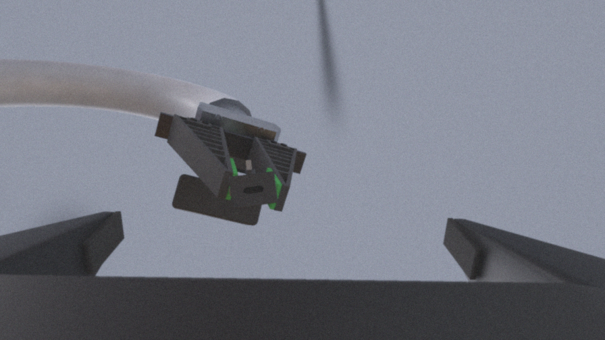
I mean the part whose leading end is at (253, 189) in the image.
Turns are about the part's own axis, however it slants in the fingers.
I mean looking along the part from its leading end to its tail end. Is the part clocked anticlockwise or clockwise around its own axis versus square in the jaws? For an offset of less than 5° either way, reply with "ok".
Anticlockwise

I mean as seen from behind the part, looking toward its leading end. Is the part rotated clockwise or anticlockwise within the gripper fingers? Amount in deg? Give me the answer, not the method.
Clockwise, 21.0°
